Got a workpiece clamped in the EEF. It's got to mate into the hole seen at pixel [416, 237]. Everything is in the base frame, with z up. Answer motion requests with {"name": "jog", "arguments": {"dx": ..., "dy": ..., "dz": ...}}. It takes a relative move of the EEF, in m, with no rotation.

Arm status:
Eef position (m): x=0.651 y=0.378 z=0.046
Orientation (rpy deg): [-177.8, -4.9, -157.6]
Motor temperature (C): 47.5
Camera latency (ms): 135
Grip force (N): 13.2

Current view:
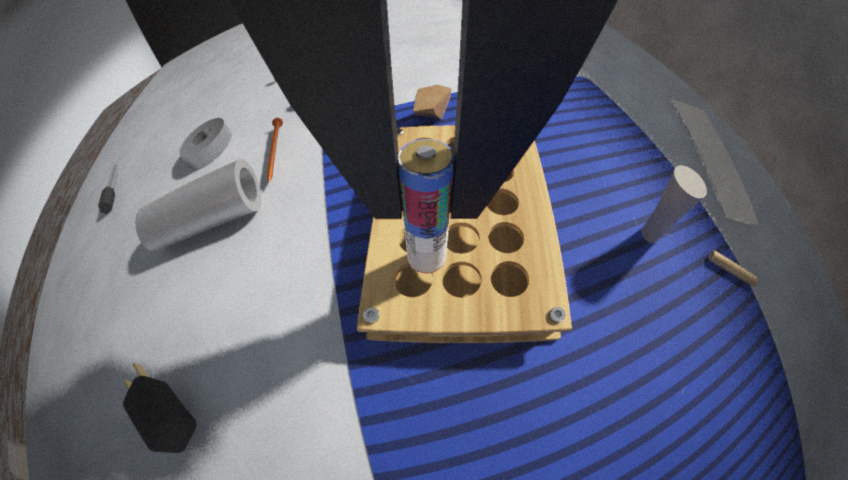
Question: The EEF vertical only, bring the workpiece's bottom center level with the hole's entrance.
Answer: {"name": "jog", "arguments": {"dx": 0.000, "dy": 0.000, "dz": -0.004}}
